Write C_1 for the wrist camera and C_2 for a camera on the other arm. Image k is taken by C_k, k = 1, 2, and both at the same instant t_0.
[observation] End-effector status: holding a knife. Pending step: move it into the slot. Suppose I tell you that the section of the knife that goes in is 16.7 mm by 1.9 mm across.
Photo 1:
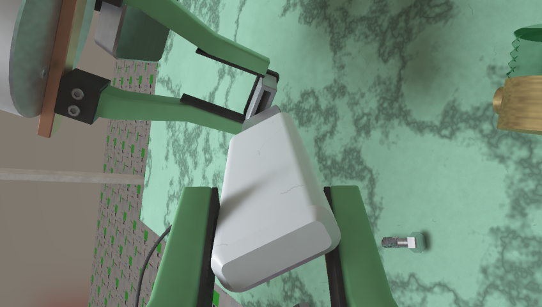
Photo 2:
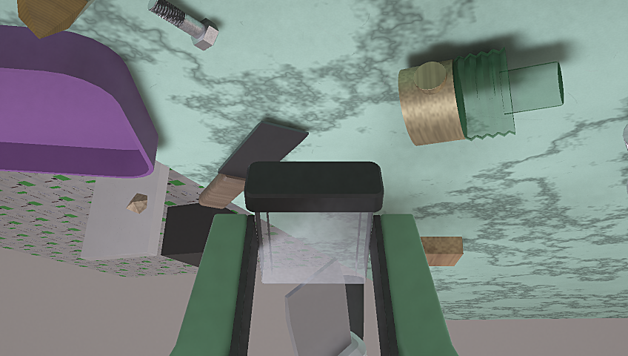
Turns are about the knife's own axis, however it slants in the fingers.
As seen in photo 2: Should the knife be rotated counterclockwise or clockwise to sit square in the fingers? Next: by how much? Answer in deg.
27° counterclockwise
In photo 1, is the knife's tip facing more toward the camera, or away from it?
away
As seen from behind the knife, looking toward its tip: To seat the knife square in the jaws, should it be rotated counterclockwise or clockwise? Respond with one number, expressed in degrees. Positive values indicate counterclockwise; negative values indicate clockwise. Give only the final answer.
-27
